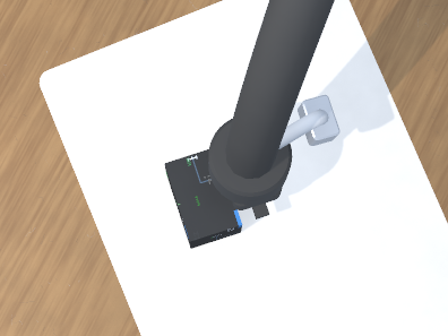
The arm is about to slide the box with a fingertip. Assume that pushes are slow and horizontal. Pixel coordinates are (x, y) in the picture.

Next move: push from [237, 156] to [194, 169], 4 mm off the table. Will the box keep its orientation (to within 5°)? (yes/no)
no

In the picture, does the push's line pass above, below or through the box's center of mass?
Above it

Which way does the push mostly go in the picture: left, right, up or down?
left
